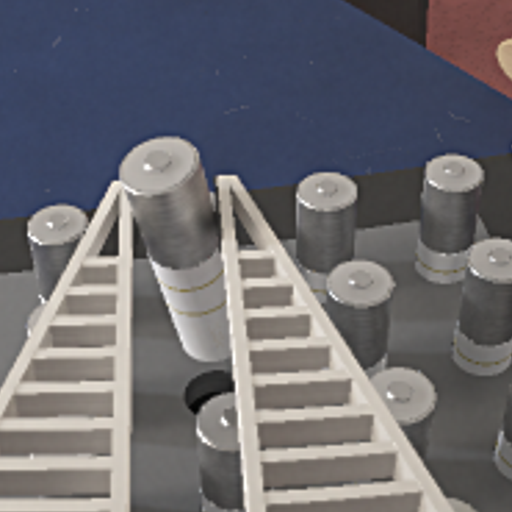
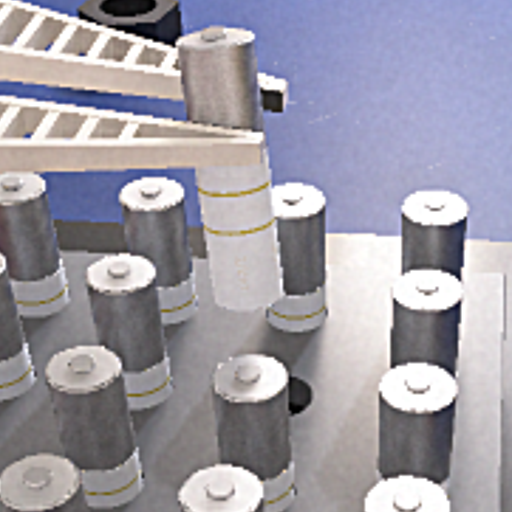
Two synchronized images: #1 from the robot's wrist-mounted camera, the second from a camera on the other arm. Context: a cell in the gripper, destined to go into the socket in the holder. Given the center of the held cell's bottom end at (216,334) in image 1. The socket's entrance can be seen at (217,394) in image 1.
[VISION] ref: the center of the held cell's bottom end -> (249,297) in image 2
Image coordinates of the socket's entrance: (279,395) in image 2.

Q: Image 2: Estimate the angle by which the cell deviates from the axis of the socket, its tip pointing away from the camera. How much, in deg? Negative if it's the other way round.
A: -10.9
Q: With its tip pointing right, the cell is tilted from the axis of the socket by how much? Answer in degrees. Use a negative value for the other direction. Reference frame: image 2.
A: +3.1
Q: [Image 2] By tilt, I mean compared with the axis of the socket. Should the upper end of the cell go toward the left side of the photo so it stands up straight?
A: No
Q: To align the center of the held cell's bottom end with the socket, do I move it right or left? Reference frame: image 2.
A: right
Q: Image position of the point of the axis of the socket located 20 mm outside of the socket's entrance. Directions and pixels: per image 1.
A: (213,334)
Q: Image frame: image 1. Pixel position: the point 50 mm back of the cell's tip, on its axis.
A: (158,163)
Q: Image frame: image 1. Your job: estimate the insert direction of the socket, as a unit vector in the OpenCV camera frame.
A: [0.09, 0.86, 0.51]
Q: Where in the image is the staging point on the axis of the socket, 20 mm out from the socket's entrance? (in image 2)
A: (274,320)
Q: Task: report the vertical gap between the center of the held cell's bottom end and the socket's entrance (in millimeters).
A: 25.3 mm
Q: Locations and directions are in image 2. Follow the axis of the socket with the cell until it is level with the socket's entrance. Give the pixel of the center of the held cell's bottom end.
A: (257,394)
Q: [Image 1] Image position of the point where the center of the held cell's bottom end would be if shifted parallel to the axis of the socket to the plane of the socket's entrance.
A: (219,411)
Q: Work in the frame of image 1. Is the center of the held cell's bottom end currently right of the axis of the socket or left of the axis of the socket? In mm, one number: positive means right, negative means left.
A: +0.5
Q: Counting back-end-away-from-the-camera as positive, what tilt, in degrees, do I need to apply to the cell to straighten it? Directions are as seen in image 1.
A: 6.1 degrees
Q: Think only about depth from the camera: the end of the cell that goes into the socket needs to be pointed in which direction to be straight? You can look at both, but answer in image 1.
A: Toward the camera
